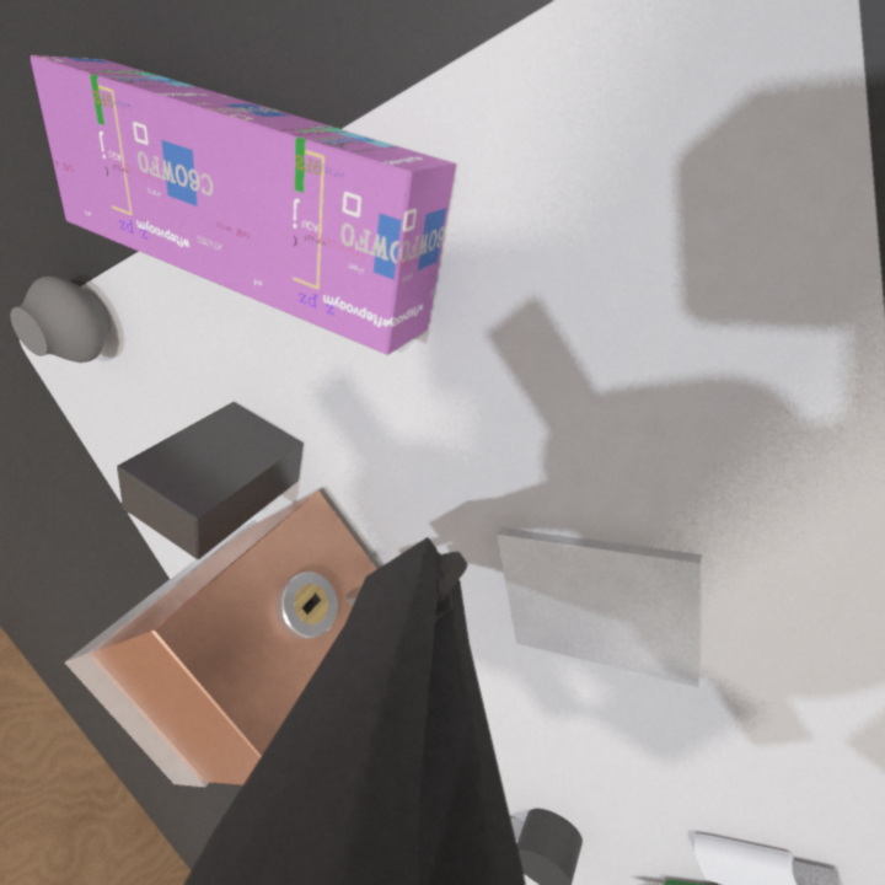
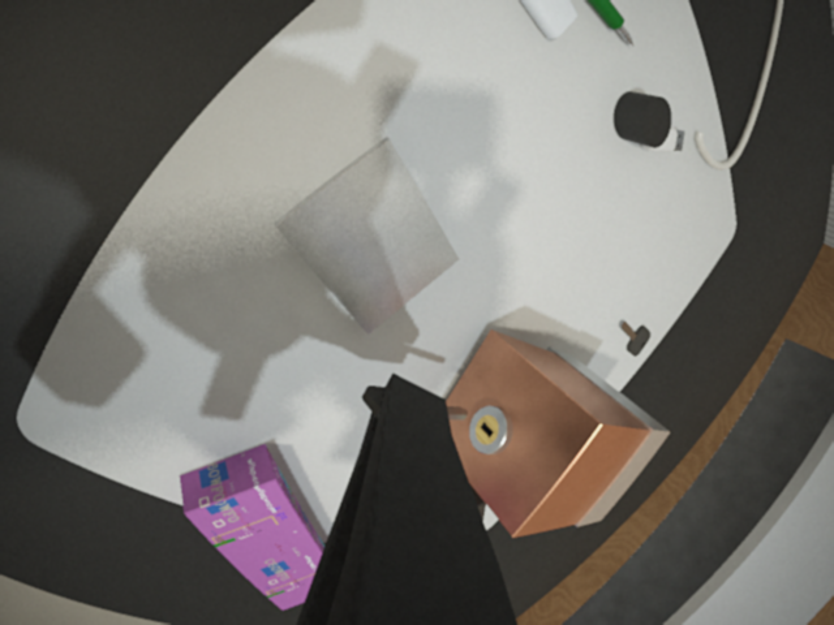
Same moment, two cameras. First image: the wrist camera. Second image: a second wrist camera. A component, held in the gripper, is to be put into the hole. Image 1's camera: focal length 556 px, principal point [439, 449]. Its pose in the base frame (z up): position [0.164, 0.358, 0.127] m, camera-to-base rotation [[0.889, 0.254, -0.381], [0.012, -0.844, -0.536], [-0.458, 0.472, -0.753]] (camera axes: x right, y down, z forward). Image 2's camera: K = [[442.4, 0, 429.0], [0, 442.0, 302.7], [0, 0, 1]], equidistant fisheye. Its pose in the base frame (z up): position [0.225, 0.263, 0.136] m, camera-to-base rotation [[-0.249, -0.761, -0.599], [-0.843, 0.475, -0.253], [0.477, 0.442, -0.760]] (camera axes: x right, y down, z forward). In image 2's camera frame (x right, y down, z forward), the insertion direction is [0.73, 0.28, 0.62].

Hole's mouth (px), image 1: [311, 603]
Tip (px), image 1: [350, 595]
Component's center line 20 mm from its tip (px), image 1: [385, 590]
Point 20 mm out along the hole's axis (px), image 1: [348, 592]
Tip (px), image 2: [465, 412]
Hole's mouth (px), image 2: [486, 429]
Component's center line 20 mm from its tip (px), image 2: [432, 411]
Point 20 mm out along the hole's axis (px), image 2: [453, 425]
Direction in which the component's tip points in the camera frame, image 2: [0.65, 0.22, 0.73]
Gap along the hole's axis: 12 mm
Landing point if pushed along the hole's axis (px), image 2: [485, 415]
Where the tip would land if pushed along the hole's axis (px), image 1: [328, 602]

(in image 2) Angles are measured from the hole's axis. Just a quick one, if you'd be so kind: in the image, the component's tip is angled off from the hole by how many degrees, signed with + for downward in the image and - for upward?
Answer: -4°

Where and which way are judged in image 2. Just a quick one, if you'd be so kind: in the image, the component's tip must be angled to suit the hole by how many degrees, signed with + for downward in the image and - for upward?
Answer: +4°

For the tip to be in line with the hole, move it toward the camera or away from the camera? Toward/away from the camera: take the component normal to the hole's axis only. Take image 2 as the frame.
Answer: Toward

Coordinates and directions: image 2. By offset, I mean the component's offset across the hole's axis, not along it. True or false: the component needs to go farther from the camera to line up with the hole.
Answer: False

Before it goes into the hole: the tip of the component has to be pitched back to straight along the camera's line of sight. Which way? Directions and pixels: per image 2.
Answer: Toward the lens

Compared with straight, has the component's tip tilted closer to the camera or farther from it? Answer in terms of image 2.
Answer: Farther from the camera.
